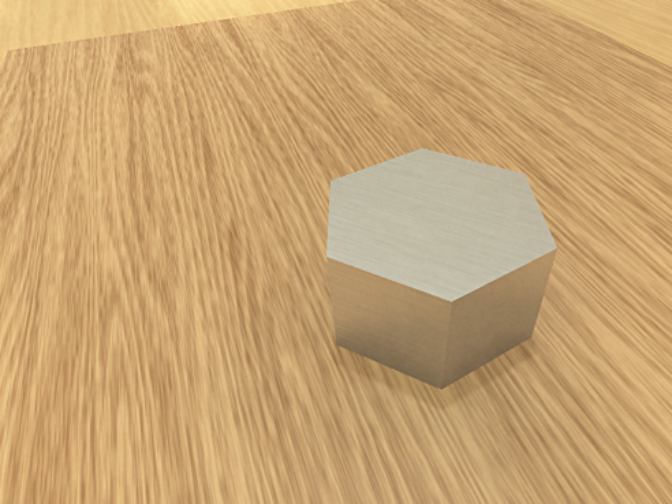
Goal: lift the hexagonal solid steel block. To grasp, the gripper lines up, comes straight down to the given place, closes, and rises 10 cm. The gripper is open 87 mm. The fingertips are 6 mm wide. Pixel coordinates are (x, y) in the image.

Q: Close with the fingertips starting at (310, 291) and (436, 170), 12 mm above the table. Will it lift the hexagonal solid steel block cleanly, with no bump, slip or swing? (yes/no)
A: no
